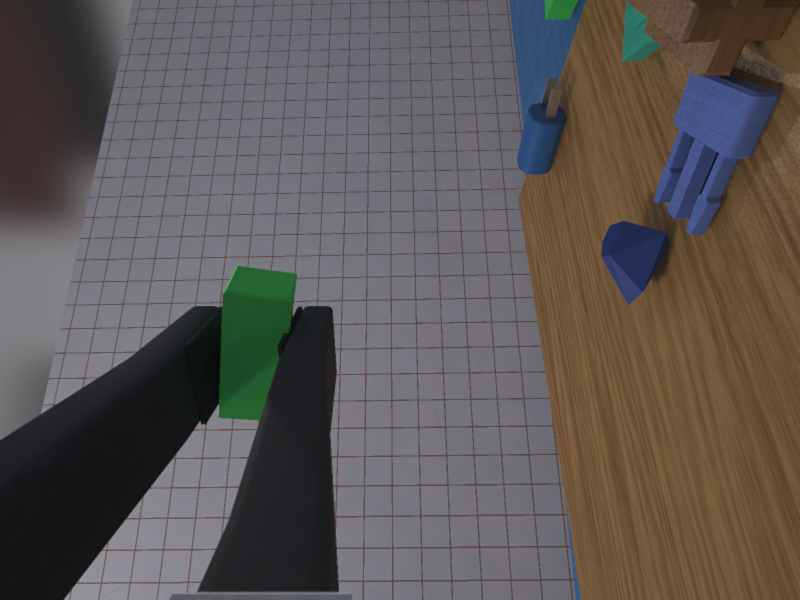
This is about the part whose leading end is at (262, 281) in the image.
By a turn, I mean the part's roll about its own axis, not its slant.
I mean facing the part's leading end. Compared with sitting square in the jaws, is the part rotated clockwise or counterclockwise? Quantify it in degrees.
8 degrees counterclockwise
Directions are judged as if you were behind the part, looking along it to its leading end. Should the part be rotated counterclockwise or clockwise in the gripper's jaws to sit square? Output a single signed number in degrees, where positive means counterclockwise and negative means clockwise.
8
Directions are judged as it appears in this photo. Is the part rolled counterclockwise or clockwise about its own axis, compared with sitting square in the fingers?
counterclockwise
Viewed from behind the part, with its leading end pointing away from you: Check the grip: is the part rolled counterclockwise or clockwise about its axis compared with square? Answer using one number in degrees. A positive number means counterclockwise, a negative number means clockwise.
-8
